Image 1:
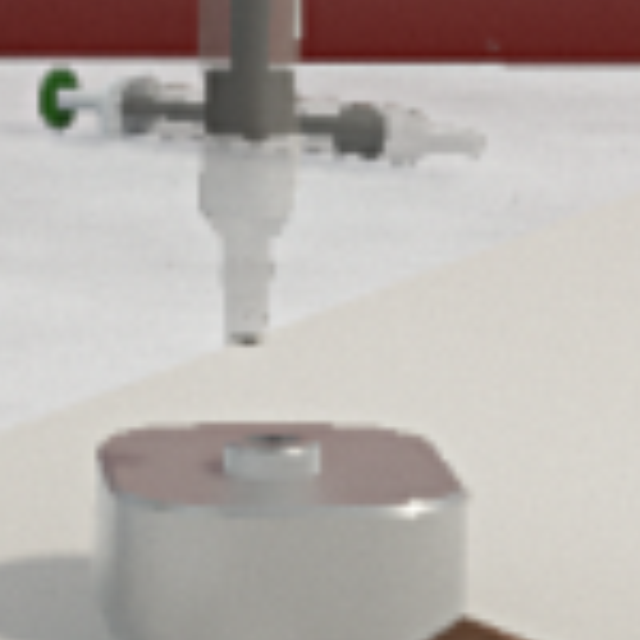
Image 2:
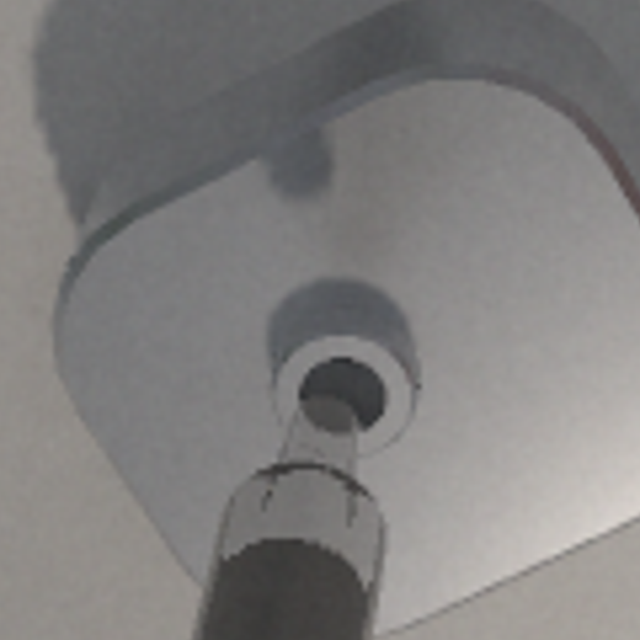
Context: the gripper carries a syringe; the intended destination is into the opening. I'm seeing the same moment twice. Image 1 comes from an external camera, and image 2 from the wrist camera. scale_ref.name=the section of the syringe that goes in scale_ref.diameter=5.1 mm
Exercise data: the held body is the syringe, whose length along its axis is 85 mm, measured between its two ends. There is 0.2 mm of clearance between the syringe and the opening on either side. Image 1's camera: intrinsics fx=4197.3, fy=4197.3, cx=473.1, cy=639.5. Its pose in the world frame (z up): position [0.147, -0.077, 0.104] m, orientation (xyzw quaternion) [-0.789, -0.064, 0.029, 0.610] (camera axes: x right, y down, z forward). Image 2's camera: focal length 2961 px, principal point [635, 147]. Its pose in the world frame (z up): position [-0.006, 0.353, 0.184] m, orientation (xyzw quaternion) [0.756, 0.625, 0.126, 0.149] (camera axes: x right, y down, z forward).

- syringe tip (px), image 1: [245, 340]
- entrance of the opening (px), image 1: [272, 439]
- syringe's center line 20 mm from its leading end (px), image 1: [248, 135]
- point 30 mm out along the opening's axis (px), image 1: [278, 133]
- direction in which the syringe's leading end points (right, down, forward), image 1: [-0.03, 0.97, 0.25]
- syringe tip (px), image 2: [324, 427]
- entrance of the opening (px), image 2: [343, 396]
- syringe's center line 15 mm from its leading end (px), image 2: [299, 555]
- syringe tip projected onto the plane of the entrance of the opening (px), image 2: [339, 354]
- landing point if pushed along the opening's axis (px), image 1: [243, 437]

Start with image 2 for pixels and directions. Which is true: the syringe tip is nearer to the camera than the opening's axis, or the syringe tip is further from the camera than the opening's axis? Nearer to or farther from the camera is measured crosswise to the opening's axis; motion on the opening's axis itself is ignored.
nearer

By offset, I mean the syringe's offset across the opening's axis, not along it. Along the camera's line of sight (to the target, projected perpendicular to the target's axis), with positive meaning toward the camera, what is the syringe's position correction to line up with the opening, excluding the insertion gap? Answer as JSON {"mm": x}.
{"mm": -3}

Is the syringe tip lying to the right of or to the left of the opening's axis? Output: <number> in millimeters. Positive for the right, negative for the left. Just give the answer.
-1

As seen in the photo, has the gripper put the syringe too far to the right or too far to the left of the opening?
It has put it too far to the left.

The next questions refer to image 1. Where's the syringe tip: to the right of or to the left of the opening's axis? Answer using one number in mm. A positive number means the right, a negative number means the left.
-3

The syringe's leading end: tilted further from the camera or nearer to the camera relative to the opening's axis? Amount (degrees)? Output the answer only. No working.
0 deg
